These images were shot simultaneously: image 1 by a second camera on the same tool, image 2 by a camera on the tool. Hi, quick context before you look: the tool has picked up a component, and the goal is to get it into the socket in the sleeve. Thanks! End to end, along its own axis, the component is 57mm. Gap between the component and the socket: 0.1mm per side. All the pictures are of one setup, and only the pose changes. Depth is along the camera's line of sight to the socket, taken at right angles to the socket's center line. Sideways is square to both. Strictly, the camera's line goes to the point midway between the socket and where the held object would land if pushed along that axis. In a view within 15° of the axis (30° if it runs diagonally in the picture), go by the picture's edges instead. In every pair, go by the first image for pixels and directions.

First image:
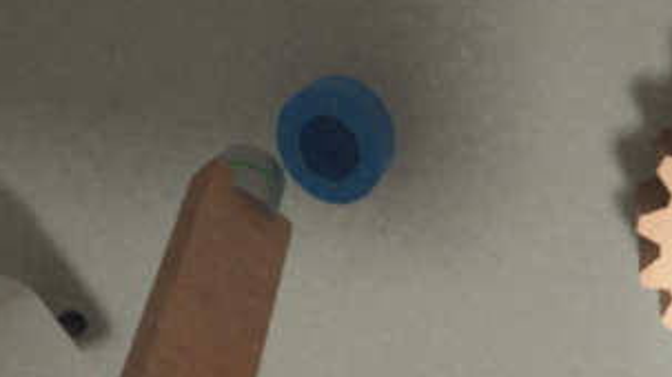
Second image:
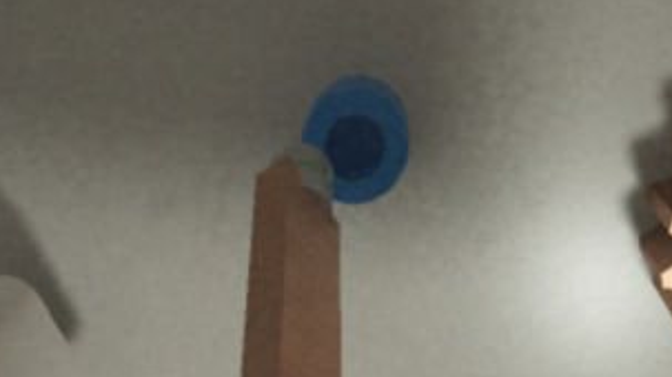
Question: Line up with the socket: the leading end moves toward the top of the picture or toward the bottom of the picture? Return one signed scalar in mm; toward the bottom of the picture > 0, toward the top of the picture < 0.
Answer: 0.2

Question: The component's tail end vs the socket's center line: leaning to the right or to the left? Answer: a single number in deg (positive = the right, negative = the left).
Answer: 5

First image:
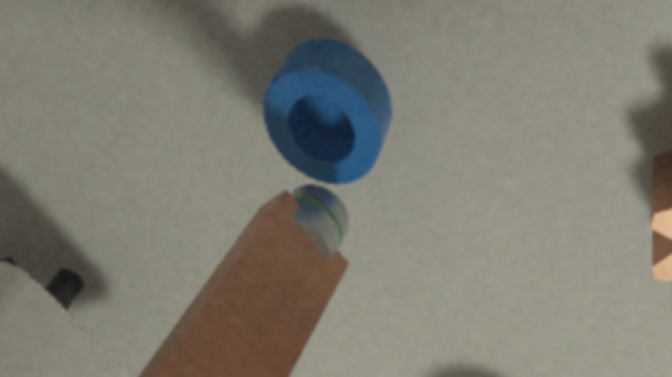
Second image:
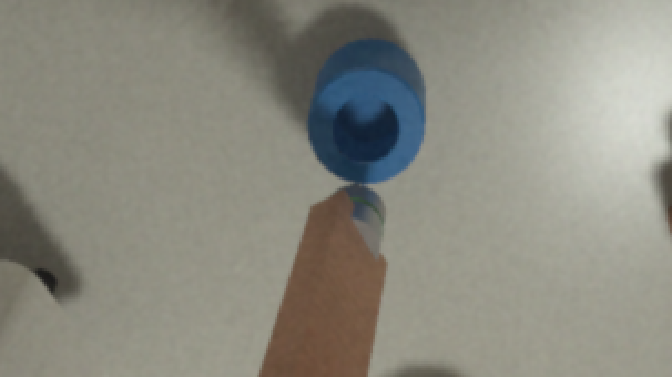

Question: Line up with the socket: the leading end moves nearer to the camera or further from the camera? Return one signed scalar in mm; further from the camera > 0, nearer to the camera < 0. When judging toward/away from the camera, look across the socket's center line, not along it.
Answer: -7.2

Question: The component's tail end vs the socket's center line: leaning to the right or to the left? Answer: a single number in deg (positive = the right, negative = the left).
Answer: -4

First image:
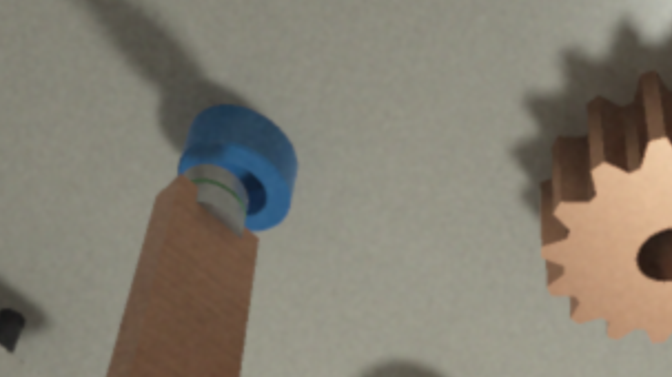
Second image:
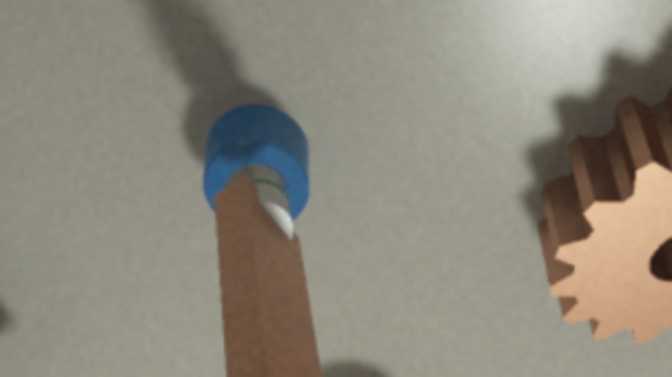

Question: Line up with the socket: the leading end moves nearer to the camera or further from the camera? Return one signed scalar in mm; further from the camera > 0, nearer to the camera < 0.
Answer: 4.9

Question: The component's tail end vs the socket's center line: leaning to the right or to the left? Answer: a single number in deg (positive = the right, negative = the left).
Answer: 2

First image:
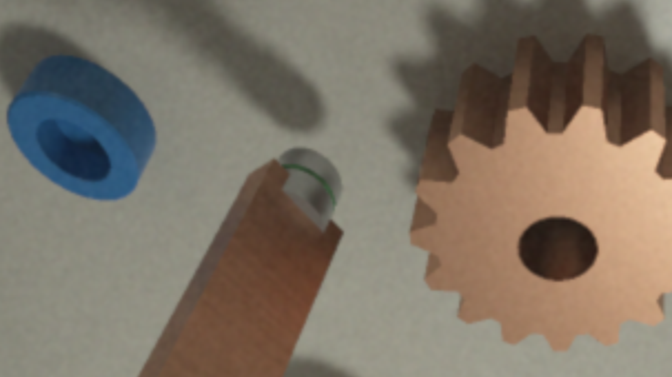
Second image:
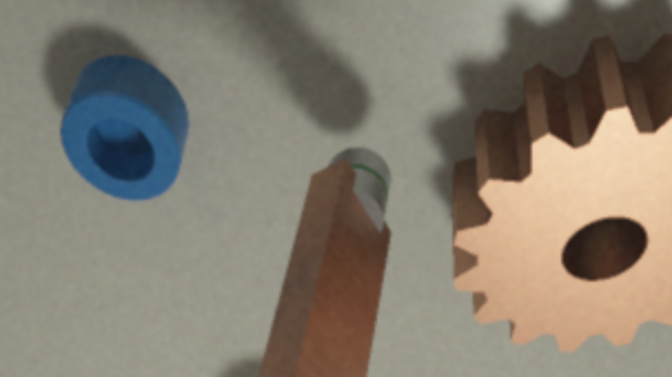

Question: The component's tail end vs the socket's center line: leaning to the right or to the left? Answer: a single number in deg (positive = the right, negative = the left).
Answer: -4

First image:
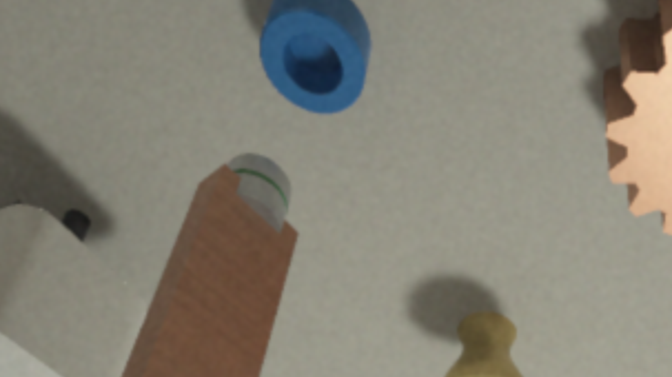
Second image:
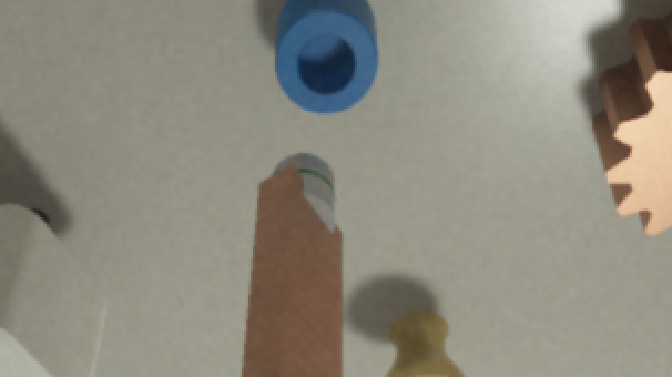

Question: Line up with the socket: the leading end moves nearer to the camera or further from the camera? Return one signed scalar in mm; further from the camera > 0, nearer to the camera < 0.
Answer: -1.5

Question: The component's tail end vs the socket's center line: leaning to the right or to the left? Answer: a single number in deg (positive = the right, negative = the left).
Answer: -1

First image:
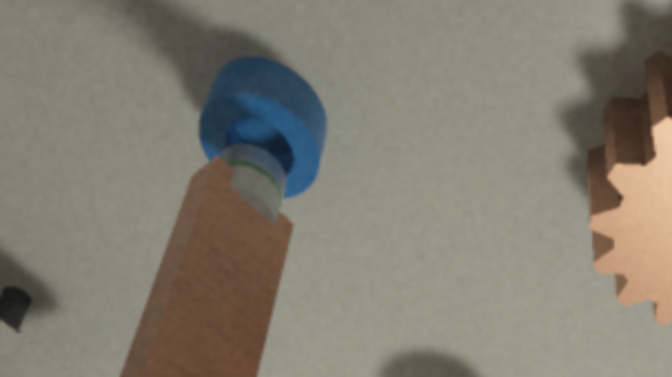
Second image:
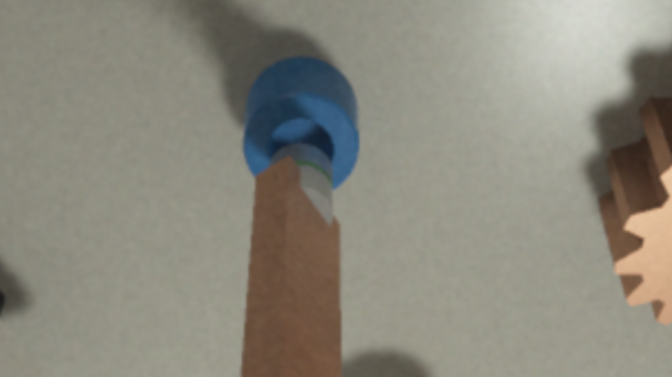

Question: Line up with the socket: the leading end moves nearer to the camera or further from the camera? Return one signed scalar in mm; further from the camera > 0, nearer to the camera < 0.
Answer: 0.0

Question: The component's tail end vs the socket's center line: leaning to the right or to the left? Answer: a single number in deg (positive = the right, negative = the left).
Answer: 0
